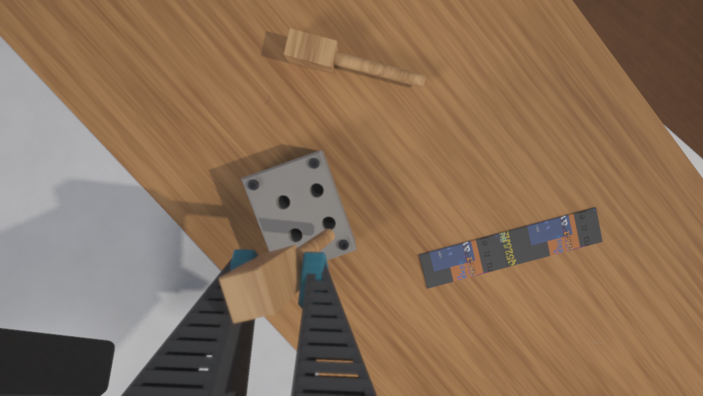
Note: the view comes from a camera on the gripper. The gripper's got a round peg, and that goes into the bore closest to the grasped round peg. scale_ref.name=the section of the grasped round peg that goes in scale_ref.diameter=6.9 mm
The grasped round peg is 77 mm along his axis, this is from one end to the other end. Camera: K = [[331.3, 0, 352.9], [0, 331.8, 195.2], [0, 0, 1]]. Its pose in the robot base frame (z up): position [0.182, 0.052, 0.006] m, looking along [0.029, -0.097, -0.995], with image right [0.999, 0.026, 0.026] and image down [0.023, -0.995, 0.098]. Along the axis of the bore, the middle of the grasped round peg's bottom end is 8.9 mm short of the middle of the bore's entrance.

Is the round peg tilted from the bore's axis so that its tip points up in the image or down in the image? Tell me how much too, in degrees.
up, 1 degree
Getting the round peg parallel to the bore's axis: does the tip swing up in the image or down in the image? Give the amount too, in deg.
down, 1 degree
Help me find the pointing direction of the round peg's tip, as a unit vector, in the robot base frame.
[0.25, 0.02, -0.97]
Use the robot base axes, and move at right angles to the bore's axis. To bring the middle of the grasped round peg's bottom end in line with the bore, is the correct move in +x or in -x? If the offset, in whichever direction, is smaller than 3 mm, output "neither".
neither
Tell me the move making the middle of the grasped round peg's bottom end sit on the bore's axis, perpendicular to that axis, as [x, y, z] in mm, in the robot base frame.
[-0.3, 4.5, 0.0]
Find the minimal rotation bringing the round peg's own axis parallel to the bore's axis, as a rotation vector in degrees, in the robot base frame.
[-1, 15, 0]
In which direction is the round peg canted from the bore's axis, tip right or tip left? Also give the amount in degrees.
right, 15 degrees
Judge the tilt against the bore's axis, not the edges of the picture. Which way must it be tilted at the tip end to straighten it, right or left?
left
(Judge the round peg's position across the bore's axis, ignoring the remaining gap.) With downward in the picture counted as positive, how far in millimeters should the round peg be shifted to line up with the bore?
-4.5 mm
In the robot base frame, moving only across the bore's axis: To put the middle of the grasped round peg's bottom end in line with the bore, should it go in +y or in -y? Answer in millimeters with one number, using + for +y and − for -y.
4.5
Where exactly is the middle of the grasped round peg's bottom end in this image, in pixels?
(328, 235)
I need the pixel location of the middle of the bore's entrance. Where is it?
(328, 223)
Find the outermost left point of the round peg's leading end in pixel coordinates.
(321, 235)
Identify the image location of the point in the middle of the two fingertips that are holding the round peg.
(284, 258)
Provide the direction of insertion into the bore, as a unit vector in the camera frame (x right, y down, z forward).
[-0.03, -0.10, 0.99]
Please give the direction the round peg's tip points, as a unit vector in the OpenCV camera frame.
[0.23, -0.11, 0.97]
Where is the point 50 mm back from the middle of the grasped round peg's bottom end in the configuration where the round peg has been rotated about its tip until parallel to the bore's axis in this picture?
(321, 265)
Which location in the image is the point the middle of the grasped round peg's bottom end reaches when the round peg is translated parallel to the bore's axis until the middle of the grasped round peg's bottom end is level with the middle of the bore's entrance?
(329, 231)
